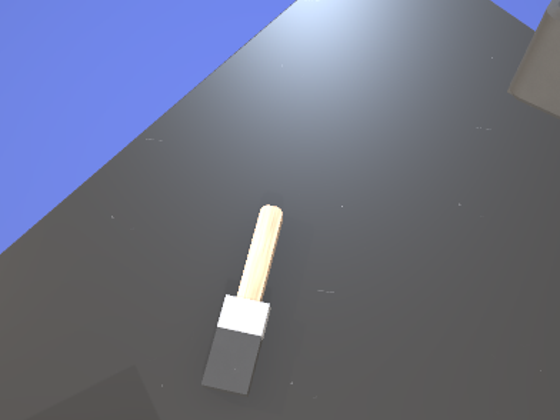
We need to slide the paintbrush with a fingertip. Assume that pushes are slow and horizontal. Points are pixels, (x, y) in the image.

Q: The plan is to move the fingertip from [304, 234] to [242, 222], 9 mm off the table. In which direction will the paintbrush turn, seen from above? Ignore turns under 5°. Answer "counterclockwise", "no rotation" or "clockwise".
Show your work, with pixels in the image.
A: In the image, it goes mostly left.
The center of mass is at [247, 306].
The push's line passes above the center of mass.
Pushing left, above the center of mass, turns it counterclockwise.
Answer: counterclockwise
